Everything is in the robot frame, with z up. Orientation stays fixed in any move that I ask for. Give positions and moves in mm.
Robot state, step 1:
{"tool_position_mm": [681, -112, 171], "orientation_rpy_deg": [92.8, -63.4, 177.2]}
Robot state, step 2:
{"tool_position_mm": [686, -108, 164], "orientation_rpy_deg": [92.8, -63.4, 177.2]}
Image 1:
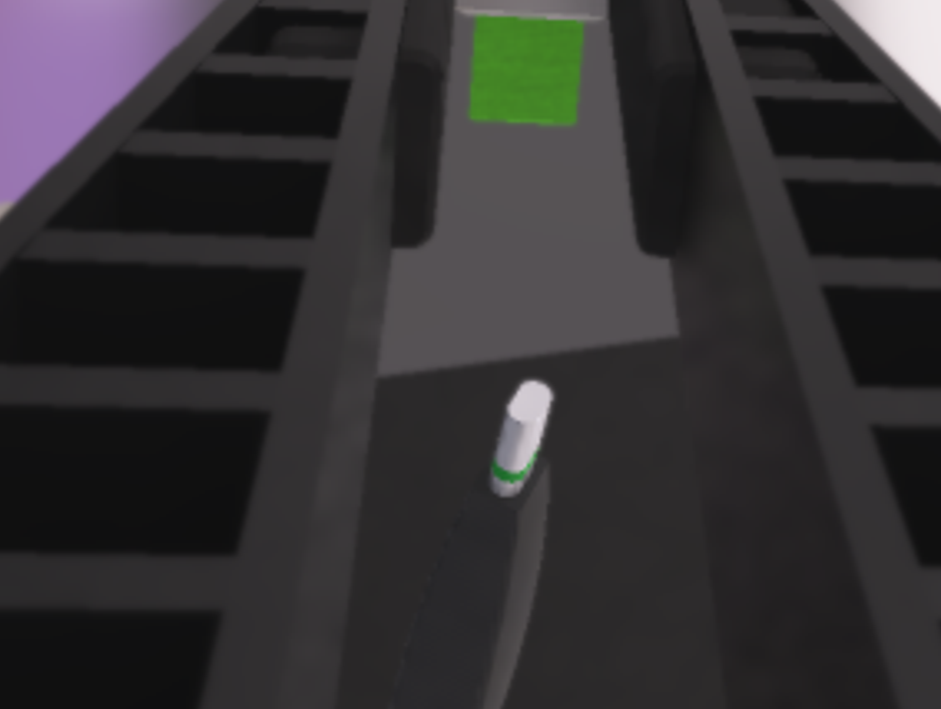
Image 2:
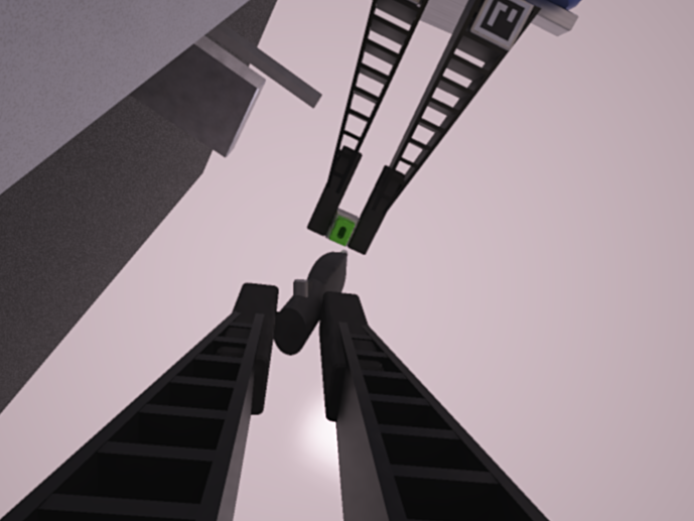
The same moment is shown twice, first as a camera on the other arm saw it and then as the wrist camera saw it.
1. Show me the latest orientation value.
[92.8, -63.4, 177.2]
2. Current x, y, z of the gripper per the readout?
[686, -108, 164]
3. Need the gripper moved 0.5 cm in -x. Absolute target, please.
[681, -108, 164]
